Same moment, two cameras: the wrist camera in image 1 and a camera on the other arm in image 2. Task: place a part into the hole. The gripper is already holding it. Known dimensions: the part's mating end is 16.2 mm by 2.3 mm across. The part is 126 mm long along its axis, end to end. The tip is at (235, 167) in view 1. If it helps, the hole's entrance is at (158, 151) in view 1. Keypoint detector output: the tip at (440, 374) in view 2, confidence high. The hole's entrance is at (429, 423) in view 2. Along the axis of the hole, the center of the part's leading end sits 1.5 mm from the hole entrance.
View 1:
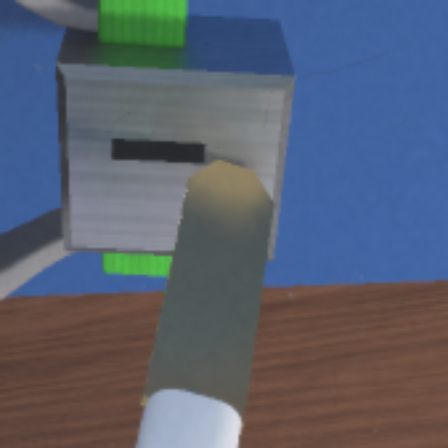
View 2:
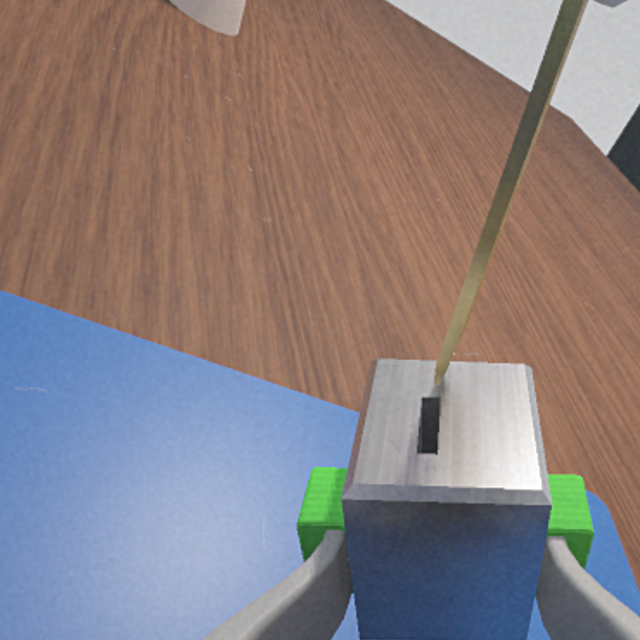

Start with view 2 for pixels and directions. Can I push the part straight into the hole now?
Not yet. Swing the part's rear end 15° left and 8° away from the camera, pivoting on its tip. Twist it 12° counterclockwise, as seen from its rear end. Shift the part 0.002 m left and 0.014 m towards the camera. Then slide it straight in.
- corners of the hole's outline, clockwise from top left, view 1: (111, 138), (206, 143), (204, 163), (111, 159)
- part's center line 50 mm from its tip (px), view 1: (201, 363)
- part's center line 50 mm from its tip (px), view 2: (545, 87)
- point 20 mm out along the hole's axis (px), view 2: (429, 317)
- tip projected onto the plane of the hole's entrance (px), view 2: (440, 381)
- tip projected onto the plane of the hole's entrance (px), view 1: (235, 164)
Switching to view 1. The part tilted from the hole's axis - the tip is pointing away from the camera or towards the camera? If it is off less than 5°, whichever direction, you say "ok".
towards
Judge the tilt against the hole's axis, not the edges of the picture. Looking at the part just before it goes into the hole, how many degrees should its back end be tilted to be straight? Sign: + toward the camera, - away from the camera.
+15°
